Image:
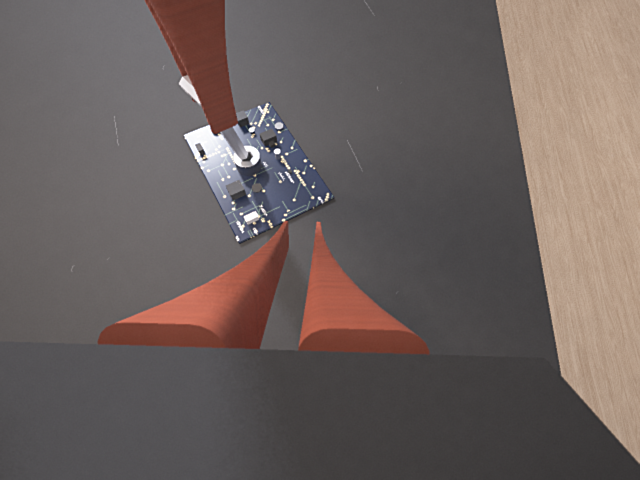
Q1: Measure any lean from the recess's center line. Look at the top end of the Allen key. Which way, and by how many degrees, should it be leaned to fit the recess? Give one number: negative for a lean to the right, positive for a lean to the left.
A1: -8°
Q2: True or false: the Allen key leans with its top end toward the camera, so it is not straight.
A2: True
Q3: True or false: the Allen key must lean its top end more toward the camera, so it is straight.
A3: False
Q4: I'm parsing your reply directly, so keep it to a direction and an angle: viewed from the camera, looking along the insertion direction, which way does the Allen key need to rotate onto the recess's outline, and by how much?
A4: clockwise 15°
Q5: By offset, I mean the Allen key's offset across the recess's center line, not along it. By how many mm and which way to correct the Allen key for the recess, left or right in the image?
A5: 2.2 mm right
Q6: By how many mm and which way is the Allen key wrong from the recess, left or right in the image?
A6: 2.2 mm left
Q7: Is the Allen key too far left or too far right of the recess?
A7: left
